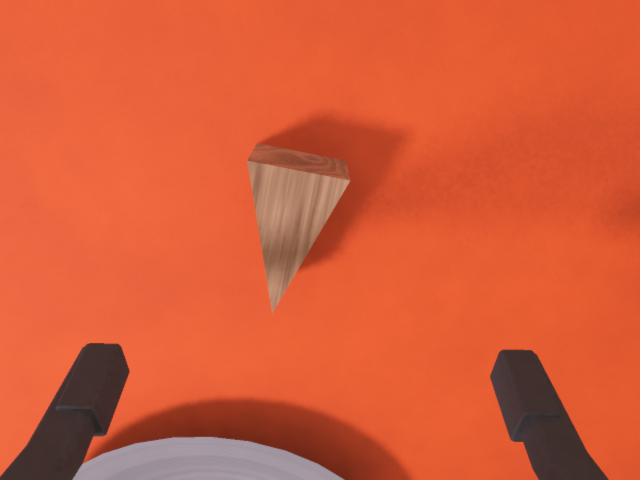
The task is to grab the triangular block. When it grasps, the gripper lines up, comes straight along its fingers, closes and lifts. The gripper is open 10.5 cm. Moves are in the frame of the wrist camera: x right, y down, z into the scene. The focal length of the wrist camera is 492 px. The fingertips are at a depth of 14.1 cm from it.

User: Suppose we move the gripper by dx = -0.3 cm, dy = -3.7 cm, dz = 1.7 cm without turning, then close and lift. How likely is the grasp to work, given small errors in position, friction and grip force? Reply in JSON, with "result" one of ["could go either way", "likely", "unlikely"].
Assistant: {"result": "unlikely"}

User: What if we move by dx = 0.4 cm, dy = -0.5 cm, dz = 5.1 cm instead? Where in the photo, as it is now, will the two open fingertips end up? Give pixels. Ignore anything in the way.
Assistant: (187, 312) and (456, 317)

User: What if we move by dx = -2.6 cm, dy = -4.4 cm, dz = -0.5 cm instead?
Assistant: (24, 201) and (407, 209)

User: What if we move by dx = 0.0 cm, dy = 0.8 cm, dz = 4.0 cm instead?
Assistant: (169, 352) and (455, 356)

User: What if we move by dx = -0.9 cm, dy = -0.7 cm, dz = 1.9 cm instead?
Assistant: (122, 321) and (446, 326)

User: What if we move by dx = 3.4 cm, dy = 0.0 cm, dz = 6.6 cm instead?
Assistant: (270, 320) and (520, 324)

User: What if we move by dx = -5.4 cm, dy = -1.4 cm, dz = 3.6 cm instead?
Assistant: (14, 296) and (308, 300)

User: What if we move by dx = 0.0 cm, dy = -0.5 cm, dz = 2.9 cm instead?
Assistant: (159, 322) and (463, 327)
